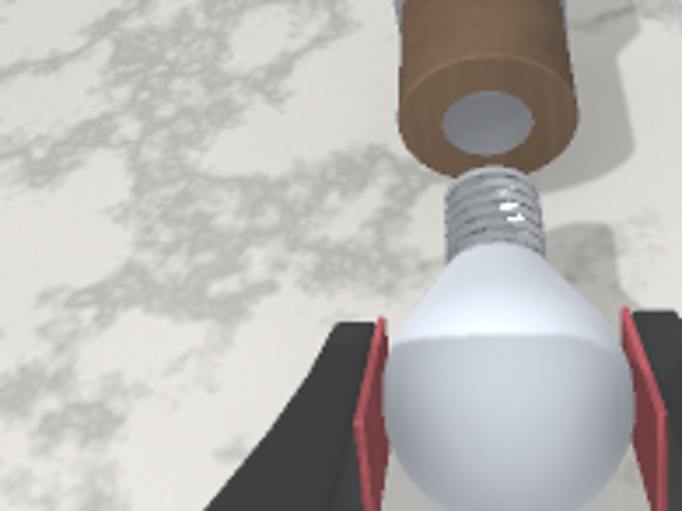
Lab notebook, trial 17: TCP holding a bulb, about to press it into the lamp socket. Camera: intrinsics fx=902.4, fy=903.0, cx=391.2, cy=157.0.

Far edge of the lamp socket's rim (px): [489, 154]
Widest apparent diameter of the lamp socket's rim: 90 px
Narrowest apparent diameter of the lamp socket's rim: 63 px
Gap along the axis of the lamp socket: 16.0 mm
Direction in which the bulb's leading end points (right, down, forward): [0.02, -0.74, 0.67]
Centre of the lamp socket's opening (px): [487, 124]

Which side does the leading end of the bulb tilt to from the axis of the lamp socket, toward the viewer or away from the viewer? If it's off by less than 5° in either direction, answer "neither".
neither

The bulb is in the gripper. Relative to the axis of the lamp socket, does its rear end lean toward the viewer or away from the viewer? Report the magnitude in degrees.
Away, 1°

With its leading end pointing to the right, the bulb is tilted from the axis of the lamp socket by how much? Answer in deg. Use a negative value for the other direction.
-1
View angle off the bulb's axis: 50°

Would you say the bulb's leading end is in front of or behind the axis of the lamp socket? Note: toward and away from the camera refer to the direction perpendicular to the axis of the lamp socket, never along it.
In front

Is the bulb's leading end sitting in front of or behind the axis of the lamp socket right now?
In front
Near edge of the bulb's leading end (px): [489, 164]
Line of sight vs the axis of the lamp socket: 45°
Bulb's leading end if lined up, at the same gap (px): [492, 212]
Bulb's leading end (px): [491, 195]
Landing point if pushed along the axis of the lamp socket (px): [486, 106]
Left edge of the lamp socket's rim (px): [442, 126]
